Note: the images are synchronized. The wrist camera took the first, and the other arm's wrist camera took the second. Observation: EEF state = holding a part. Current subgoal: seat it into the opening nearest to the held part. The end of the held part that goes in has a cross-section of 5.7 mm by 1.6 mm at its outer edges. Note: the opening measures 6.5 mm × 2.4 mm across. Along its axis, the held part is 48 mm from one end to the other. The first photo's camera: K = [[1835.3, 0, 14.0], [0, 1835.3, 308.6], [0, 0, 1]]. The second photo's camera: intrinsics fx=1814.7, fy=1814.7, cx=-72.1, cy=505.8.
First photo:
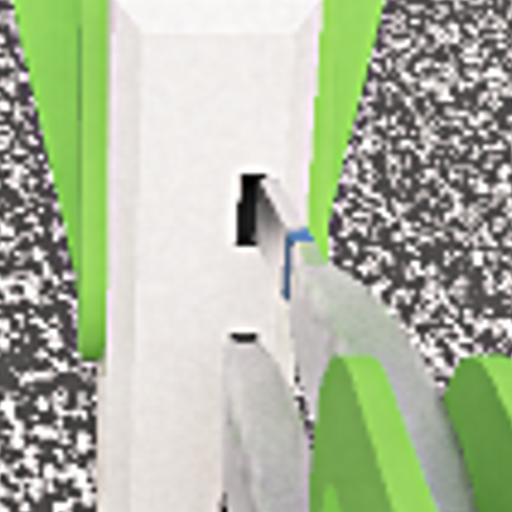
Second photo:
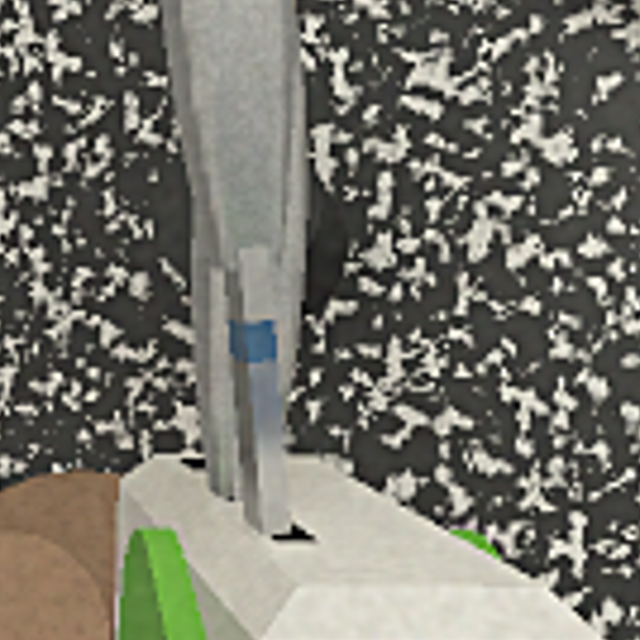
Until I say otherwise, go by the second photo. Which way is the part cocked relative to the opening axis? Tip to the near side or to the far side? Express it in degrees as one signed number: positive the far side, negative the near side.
0
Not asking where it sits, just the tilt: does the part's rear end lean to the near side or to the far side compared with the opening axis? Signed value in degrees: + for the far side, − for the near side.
0
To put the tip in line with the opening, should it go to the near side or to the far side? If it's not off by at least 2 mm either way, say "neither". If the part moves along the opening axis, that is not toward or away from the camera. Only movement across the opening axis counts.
neither
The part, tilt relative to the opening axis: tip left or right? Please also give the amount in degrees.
7 degrees right
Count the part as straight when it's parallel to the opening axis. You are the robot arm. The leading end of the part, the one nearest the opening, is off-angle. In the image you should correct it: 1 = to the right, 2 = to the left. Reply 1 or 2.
2
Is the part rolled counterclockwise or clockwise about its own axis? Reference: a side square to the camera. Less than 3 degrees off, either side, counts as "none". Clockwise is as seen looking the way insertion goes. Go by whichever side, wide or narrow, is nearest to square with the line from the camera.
counterclockwise
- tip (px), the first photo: x=265, y=208
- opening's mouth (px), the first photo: x=251, y=210
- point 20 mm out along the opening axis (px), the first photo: x=282, y=321
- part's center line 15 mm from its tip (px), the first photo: x=311, y=293
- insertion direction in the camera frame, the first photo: [0.00, -0.46, 0.89]
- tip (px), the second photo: x=267, y=527
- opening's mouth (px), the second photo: x=286, y=531
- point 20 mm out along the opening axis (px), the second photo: x=300, y=175
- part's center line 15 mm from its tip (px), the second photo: x=245, y=262
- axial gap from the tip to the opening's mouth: 0.3 mm
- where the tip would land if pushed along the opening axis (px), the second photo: x=267, y=532
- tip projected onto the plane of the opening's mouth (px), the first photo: x=265, y=207
